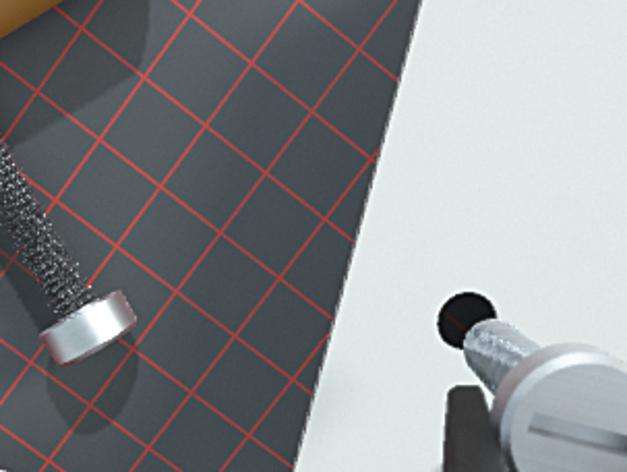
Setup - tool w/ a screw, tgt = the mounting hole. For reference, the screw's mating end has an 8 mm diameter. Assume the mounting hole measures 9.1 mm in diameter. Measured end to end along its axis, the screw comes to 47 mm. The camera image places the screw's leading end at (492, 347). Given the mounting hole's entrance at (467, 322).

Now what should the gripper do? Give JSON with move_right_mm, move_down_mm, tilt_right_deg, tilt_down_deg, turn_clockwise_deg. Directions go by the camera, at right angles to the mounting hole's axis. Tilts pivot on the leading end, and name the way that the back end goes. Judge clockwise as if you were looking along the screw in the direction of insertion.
{"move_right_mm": 0.2, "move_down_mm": -0.2, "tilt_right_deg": 0, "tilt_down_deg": 0, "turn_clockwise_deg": 0}
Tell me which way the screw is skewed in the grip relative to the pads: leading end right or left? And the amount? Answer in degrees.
left, 1 deg
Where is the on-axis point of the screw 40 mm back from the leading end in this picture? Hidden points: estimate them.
(565, 417)
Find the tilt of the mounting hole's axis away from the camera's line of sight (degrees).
13 deg
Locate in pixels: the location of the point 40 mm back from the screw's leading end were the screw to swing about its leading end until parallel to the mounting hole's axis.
(565, 418)
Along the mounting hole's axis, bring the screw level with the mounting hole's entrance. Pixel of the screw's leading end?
(466, 323)
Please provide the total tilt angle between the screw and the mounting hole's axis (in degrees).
0 deg
